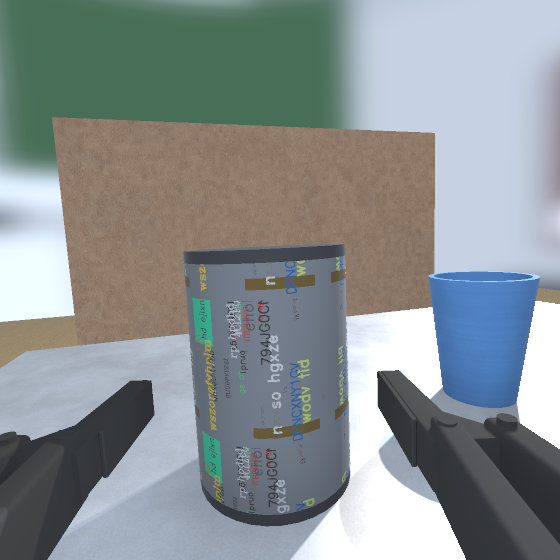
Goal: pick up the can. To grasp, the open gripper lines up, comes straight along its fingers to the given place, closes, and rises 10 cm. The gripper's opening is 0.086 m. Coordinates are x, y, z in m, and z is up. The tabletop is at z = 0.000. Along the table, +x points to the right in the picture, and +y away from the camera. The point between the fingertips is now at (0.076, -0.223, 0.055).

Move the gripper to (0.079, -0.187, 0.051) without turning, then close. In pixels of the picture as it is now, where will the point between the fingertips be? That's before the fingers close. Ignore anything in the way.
(274, 369)

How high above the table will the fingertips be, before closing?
0.051 m

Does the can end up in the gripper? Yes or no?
Yes
